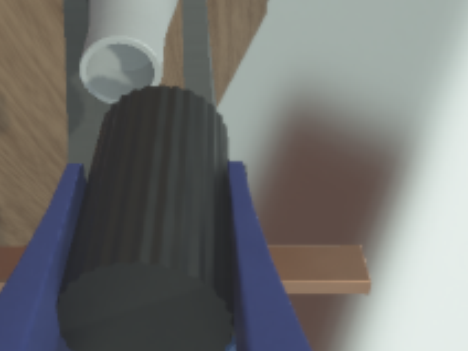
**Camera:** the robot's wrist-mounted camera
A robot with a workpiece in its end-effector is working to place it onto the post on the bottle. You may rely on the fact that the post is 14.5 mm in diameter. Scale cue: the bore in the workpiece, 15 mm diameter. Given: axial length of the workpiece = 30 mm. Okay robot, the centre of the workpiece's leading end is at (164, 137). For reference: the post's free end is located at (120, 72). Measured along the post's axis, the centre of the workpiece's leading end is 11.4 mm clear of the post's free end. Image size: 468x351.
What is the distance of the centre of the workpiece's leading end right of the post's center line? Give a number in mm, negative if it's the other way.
8.4

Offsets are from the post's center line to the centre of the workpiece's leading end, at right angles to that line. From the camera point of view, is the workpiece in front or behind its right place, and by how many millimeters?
Behind, 3.1 mm
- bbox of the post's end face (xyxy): [78, 37, 161, 106]
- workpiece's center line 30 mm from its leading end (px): (143, 322)
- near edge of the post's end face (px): (123, 37)
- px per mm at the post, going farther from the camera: 4.8
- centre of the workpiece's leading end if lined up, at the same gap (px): (112, 116)
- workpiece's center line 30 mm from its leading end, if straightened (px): (154, 322)
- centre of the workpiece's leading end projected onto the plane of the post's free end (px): (166, 91)
